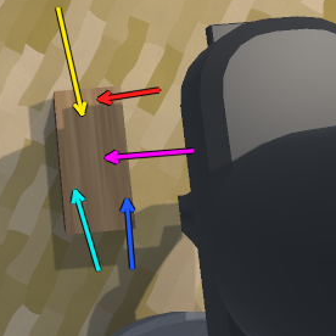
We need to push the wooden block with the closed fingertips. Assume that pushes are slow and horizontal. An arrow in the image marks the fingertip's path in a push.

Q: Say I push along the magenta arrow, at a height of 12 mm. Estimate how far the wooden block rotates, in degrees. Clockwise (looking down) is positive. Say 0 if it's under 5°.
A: 0
